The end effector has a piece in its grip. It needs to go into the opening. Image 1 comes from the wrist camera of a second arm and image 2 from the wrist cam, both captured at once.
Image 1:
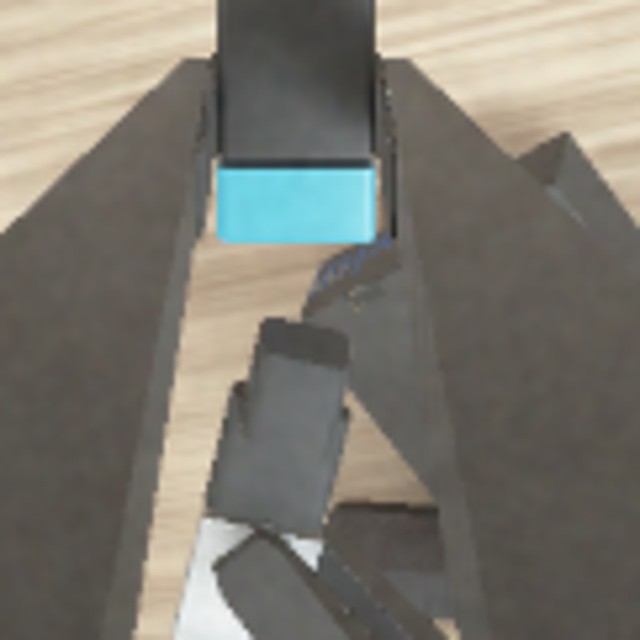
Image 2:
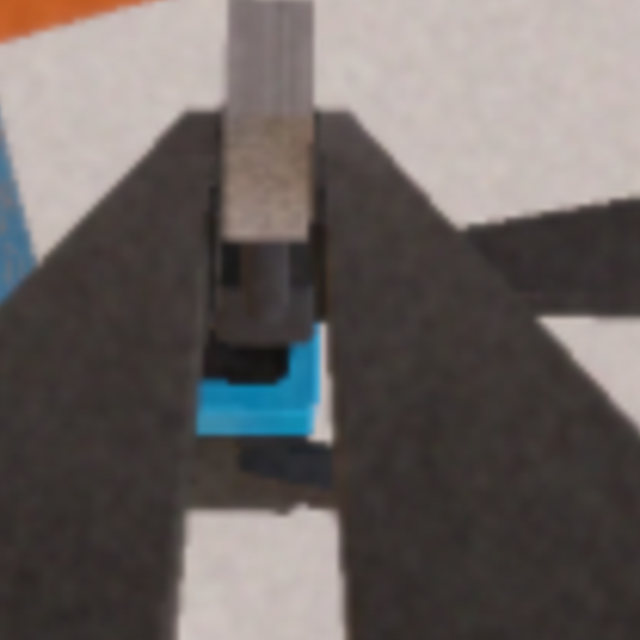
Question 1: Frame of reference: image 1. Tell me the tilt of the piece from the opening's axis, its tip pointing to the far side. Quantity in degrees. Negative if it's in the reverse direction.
-2
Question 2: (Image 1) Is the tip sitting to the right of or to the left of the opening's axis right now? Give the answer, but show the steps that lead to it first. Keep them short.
Tip at [306, 342], opening at [296, 218]
Gap along the axis ≈ 12.4 mm
Pushed straight in, it lands at [306, 224]
Its miss has a component of 10.2 px right
Scale that way ≈ 9.84 px/mm
Offset = 10.2 / 9.84 = 1.0 mm
Final answer: right
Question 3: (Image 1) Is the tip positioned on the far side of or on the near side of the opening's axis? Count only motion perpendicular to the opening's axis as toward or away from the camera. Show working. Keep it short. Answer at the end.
Image 1: tip at [306, 342], opening at [296, 218]
Image 2: tip at [265, 302], opening at [241, 334]
Let g be the gap along the axis, d the offset away from image 1's camera, and s the offset to the right in image 1
s ≈ 1.0 mm
In image 1 it looks 12.4 mm out along the axis: 0.95 g - 0.32 d = 12.4
In image 2 it looks 2.0 mm across the axis (right is positive): -1.0 d + 0.06 s = 2.0
Solving: g = 12.4 mm, d = -1.9 mm
Final answer: near side
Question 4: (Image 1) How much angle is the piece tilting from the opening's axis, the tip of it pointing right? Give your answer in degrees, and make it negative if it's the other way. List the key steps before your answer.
Tip at [306, 342]
30 mm back along its center line: [240, 606]
If it were straight, that would be at [306, 619]
The difference has a component of 65.9 px left
At about 9.6 px/mm, that's 65.9 / 9.6 = 6.9 mm
Its tail end leans asin(6.9 / 30) = 13° that way, so its tip points right
Final answer: 13
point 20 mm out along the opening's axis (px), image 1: [296, 405]
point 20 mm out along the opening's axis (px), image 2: [247, 261]
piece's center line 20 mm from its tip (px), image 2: [267, 173]
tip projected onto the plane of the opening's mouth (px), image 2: [261, 345]
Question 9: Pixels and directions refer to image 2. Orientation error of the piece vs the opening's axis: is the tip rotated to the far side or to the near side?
near side
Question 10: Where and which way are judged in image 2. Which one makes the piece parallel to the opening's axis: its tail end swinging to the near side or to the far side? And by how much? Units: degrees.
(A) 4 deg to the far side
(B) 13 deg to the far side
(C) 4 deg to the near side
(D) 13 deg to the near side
D
